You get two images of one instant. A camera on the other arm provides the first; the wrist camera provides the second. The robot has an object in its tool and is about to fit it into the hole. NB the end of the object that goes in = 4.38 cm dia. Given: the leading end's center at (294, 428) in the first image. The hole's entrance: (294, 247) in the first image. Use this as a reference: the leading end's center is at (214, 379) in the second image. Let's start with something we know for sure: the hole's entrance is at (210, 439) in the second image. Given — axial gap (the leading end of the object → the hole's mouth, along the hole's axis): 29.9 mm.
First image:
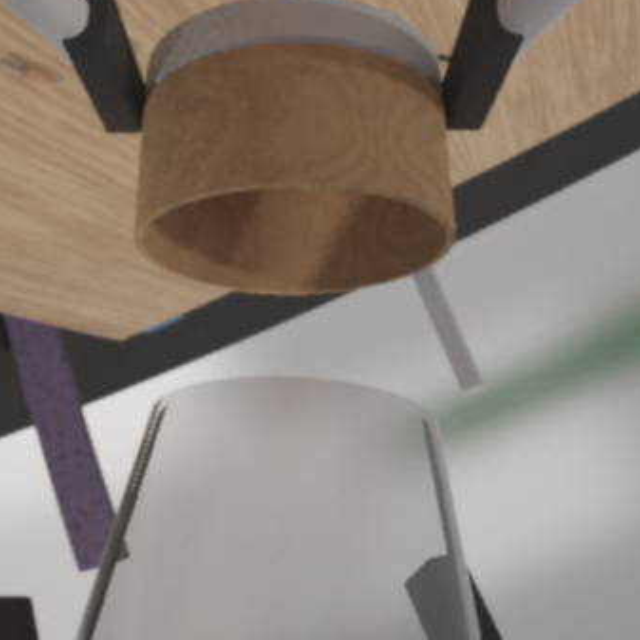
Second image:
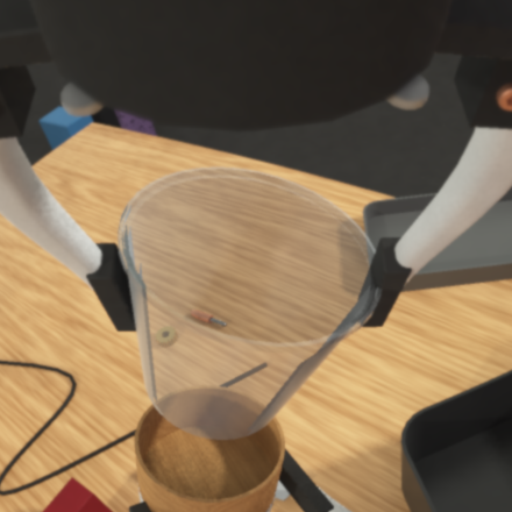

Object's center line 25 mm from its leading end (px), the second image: (230, 325)
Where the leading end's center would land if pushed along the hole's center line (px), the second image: (210, 438)

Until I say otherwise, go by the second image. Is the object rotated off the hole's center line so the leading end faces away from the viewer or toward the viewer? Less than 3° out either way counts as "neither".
Away
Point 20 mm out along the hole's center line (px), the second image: (212, 400)
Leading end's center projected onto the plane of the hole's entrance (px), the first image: (293, 248)

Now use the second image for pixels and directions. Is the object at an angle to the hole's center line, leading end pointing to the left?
Yes
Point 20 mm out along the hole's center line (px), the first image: (295, 366)
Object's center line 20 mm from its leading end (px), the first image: (286, 553)

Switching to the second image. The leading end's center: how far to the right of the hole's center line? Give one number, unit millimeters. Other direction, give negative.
0.1
